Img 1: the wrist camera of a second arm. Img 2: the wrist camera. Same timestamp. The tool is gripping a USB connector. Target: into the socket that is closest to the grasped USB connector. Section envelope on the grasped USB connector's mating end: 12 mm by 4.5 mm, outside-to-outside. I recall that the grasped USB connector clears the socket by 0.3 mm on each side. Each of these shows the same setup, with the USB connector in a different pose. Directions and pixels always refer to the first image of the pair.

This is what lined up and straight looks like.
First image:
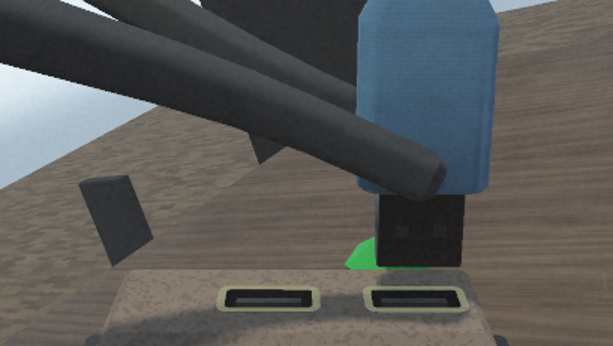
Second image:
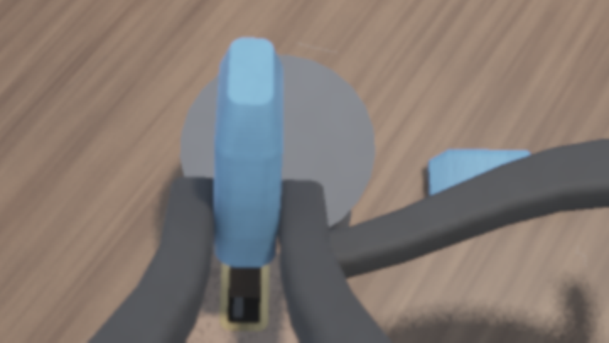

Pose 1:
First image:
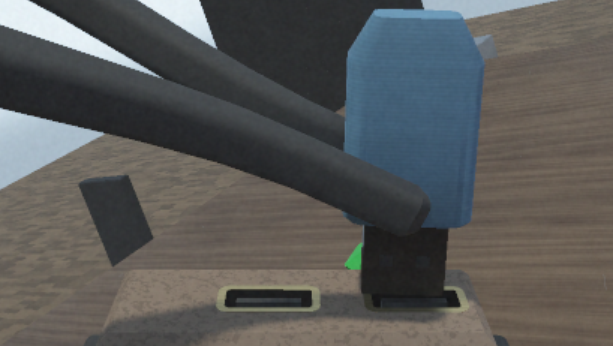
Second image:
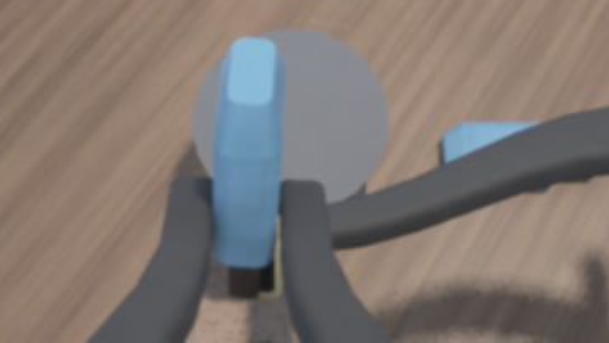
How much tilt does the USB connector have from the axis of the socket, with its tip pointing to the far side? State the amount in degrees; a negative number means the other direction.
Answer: 1
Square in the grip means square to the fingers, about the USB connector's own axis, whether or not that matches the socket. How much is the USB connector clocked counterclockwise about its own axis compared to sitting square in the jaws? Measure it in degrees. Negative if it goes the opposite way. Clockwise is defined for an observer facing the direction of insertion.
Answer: -2
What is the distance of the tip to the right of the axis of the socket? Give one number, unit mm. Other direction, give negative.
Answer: -2
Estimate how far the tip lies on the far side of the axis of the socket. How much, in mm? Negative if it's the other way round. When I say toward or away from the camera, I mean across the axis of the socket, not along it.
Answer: 2
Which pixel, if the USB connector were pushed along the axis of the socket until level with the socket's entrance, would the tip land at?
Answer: [400, 292]

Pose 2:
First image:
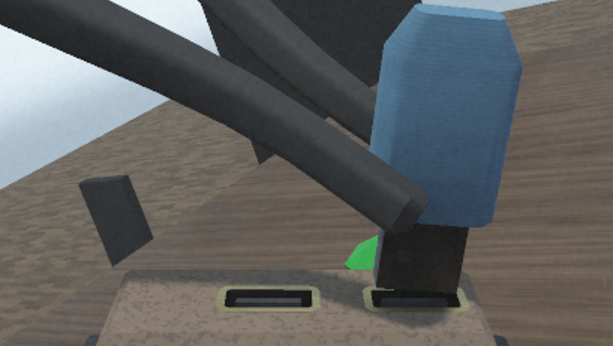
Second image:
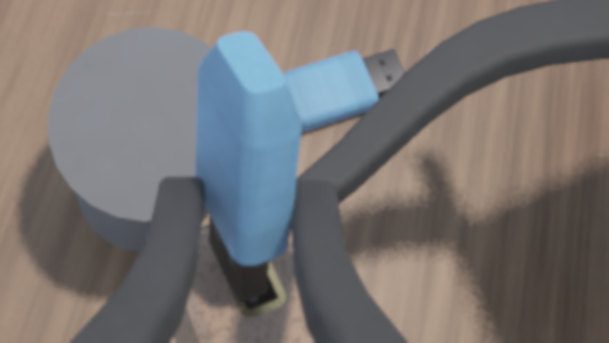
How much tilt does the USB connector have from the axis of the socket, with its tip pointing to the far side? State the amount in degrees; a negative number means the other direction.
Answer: 2
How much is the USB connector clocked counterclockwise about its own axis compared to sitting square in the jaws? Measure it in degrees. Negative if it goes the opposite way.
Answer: 26
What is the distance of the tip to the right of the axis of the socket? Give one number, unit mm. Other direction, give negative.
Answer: 0
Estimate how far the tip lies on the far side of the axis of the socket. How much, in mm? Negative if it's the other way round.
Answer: 2
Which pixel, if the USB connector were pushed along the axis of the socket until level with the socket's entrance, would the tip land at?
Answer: [413, 292]

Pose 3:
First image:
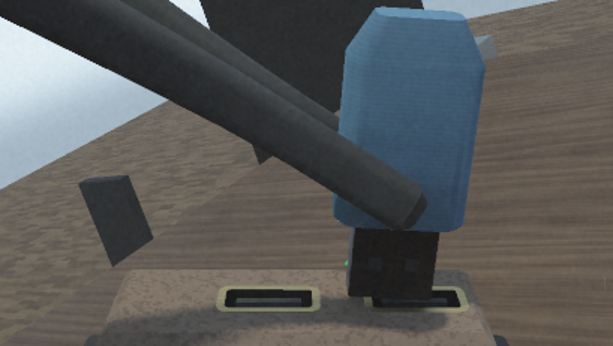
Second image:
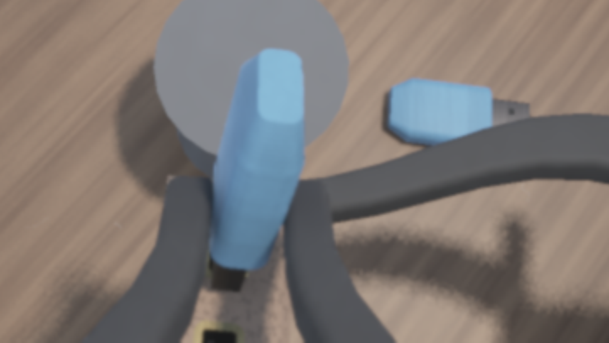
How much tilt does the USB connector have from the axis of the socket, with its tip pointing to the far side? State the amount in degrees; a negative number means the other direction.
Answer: 1
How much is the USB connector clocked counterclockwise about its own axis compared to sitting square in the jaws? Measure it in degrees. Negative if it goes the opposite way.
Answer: 0
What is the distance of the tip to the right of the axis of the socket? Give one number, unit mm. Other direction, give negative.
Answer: -4
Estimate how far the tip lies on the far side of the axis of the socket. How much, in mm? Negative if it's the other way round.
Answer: -1
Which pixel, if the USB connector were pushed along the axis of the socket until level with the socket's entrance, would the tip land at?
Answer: [387, 298]

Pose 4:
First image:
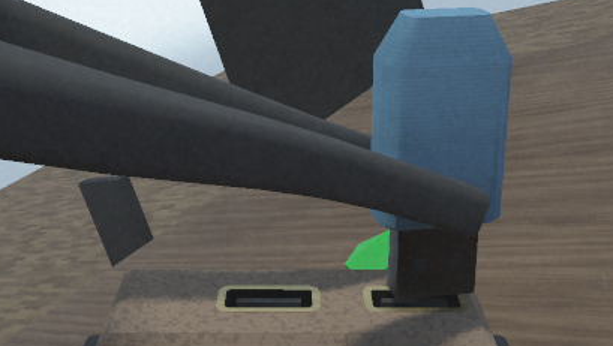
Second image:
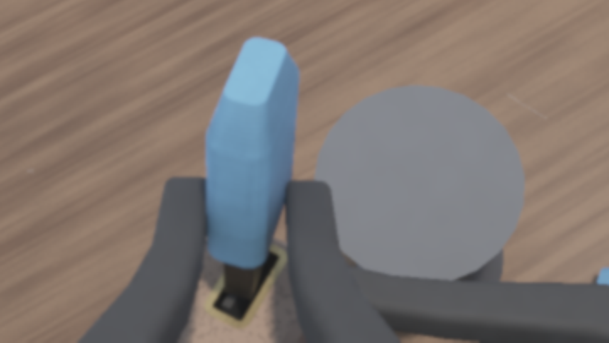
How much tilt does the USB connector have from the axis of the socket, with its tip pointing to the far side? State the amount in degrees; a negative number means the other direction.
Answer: 0
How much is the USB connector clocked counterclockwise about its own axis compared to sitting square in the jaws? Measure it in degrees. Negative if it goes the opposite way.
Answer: -16
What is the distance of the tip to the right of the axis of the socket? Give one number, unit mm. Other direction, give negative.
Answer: 2
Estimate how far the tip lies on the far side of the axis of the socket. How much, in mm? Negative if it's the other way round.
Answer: 1
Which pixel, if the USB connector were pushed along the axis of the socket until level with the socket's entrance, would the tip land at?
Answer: [430, 295]

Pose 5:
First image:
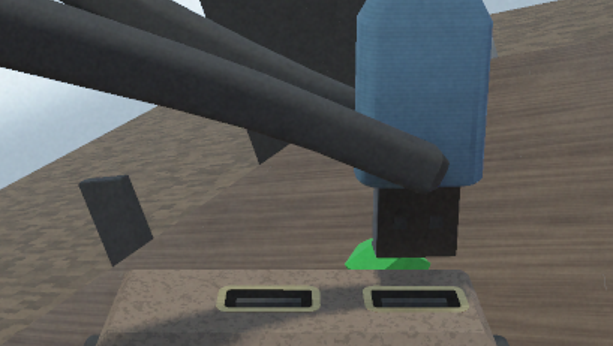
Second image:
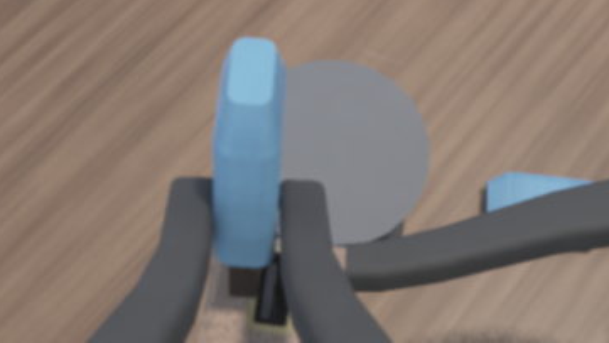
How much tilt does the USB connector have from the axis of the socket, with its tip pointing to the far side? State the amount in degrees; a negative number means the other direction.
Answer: 0
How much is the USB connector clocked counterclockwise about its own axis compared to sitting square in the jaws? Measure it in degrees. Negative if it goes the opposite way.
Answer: -3
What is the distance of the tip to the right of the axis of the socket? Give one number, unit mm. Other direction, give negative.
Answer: -1
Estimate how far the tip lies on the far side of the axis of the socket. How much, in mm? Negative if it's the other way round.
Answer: 5
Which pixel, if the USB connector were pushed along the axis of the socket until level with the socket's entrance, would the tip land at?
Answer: [412, 283]
